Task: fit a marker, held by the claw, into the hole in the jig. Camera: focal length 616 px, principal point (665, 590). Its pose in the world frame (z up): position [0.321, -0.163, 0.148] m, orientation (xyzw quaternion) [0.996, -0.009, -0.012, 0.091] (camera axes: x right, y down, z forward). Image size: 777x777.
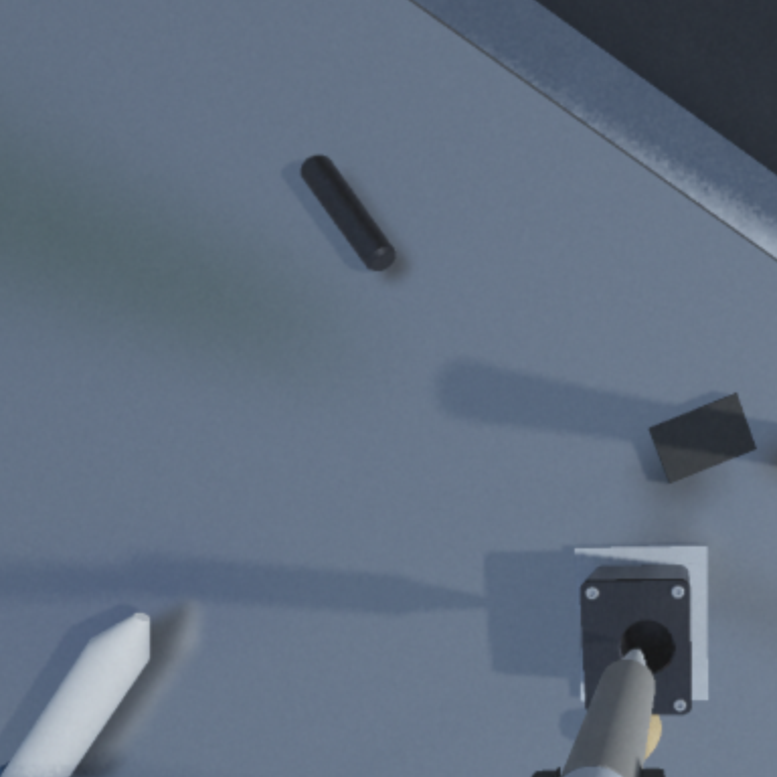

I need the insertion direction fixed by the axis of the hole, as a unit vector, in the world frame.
[0.00, 0.00, -1.00]
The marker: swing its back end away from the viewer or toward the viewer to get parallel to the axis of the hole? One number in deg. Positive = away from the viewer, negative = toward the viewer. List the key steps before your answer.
If it were straight, the marker would be seen about 16° from end-on
It's seen about 17° from end-on
Its back end leans 17 - 16 = 1° away from the viewer, so its leading end points toward the viewer
=> -1
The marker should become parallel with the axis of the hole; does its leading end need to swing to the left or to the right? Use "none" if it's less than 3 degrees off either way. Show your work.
Leading end at (637, 648)
50 mm back along its center line: (625, 691)
If it were straight, that would be at (627, 689)
The difference has a component of 1.5 px to the left
At about 2.99 px/mm, that's 1.5 / 2.99 = 0.5 mm
Its back end leans asin(0.5 / 50) = 1° that way, so its leading end points to the right
=> none
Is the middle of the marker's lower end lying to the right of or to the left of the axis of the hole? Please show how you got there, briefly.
Leading end at (637, 648), hole at (646, 647)
Gap along the axis ≈ 9.6 mm
Pushed straight in, it lands at (639, 641)
Its miss has a component of 8.7 px to the left
Scale that way ≈ 2.33 px/mm
Offset = 8.7 / 2.33 = 3.7 mm
=> left
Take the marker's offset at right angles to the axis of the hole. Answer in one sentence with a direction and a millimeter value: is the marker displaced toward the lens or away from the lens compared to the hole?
It is displaced 1.9 mm toward the lens.
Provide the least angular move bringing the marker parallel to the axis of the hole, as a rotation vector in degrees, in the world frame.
[-1, 1, 0]
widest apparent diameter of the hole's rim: 53 px
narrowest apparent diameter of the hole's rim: 51 px
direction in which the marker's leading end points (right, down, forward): [0.04, -0.20, 0.98]
